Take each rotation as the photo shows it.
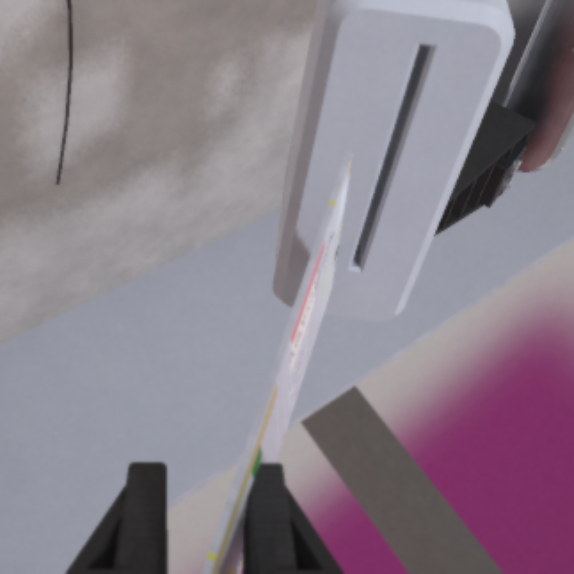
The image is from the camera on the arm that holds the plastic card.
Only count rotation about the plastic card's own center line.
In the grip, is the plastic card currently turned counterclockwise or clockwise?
counterclockwise

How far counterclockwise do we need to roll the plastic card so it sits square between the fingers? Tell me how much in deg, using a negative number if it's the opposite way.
-5.4
